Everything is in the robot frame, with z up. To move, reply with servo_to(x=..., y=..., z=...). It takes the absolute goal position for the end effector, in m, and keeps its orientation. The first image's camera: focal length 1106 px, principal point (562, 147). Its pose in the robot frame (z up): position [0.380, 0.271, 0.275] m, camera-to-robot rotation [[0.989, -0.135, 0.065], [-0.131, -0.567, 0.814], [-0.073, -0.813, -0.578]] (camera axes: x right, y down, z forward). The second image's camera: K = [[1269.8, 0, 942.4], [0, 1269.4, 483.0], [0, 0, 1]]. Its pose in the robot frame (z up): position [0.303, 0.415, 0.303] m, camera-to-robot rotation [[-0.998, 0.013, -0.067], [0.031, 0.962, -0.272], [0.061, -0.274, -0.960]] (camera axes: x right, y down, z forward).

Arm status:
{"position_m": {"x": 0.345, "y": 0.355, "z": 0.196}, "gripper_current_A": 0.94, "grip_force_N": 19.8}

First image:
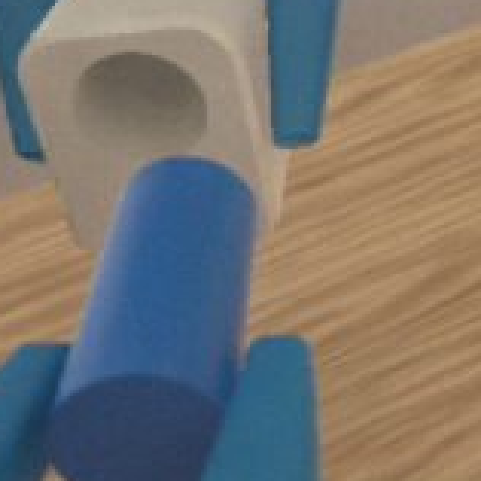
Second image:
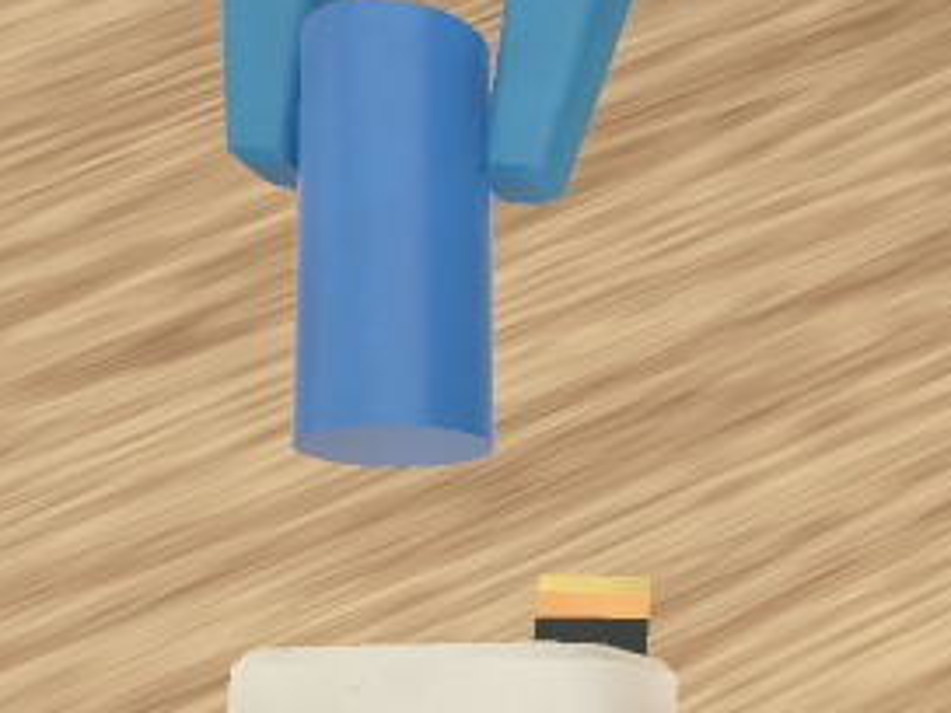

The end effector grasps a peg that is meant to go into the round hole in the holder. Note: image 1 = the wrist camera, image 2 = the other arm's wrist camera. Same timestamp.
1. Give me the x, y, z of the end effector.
{"x": 0.345, "y": 0.355, "z": 0.196}
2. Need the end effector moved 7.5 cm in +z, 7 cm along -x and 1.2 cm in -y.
servo_to(x=0.275, y=0.343, z=0.271)
